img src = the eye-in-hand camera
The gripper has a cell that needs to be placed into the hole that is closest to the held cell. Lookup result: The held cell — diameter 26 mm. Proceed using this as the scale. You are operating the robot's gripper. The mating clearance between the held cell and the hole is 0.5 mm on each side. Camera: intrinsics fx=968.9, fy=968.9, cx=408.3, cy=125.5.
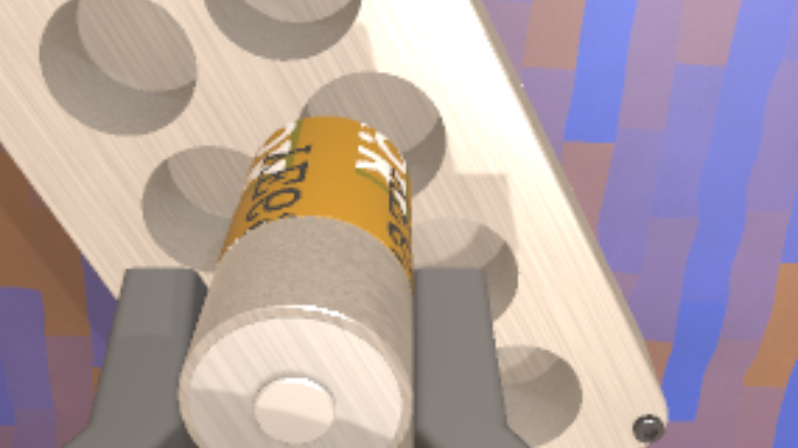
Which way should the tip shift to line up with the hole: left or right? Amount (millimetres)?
Right, 5.9 mm
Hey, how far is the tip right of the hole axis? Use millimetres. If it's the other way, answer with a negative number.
-5.9
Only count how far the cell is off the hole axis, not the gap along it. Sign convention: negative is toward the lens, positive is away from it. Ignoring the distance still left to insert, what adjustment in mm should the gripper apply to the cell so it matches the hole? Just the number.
1.2
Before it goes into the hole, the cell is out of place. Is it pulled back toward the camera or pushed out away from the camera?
Pulled back
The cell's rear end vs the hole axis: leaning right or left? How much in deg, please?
0 degrees
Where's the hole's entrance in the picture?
(370, 142)
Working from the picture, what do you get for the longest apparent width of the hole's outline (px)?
151 px
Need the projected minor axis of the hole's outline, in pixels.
136 px
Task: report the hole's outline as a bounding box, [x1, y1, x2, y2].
[295, 71, 446, 208]
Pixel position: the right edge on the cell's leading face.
(411, 199)
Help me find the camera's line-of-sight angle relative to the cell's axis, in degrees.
29 degrees
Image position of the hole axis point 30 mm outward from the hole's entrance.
(363, 227)
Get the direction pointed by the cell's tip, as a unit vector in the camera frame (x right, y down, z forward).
[0.00, -0.41, 0.91]
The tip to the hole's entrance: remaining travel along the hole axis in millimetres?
21.8 mm
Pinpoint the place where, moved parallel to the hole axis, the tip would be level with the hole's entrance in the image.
(338, 132)
